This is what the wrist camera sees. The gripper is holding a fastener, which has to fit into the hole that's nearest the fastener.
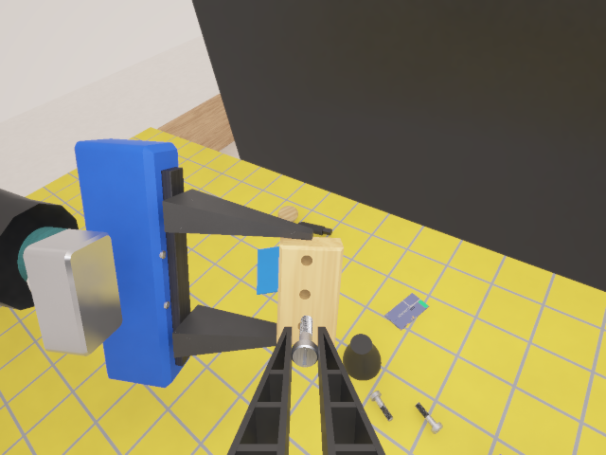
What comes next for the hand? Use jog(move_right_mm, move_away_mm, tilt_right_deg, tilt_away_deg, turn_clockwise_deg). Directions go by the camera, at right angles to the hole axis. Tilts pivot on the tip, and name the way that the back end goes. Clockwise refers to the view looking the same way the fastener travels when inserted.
jog(-0.1, 2.5, 4, -2, 0)
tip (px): [306, 320]
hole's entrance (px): [304, 294]
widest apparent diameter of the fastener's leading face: 12 px
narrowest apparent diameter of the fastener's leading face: 10 px
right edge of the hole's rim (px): [310, 294]
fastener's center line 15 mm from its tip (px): [305, 339]
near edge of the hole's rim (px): [304, 289]
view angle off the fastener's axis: 34.6°
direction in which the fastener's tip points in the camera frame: [0.04, -0.34, 0.94]
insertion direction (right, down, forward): [-0.02, -0.30, 0.95]
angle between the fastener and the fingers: 2.3°
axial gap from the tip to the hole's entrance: 30.1 mm
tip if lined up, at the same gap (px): [306, 324]
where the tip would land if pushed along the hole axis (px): [304, 290]
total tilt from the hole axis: 4.2°
